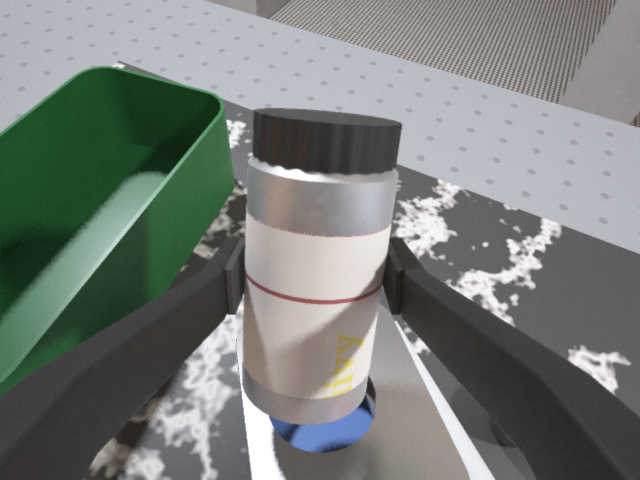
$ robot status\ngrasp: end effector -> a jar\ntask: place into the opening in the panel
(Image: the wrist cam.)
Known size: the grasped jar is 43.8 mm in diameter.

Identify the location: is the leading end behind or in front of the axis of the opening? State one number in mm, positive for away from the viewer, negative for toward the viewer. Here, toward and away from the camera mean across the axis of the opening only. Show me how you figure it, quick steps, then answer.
Leading end at (304, 382), opening at (321, 396)
Gap along the axis ≈ 24.8 mm
Pushed straight in, it lands at (305, 417)
Its miss has a component of 20.7 px toward the viewer
Scale that way ≈ 2.35 px/mm
Offset = 20.7 / 2.35 = 8.8 mm
So: -8.8
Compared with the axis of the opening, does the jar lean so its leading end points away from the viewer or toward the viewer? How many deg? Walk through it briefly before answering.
If it were straight, the jar would be seen about 32° from end-on
It's seen about 51° from end-on
Its tail end leans 51 - 32 = 19° away from the viewer, so its leading end points toward the viewer
So: Toward, 19°
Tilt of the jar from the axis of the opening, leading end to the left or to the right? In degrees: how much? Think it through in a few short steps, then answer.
Leading end at (304, 382)
50 mm back along its center line: (315, 252)
If it were straight, that would be at (299, 284)
The difference has a component of 16.1 px to the right
At about 3.36 px/mm, that's 16.1 / 3.36 = 4.8 mm
Its tail end leans asin(4.8 / 50) = 6° that way, so its leading end points to the left
So: Left, 6°
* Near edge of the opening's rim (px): (323, 452)
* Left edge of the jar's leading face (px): (247, 379)
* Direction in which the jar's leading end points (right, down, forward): [-0.09, 0.93, 0.35]
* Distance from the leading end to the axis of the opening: 10.9 mm
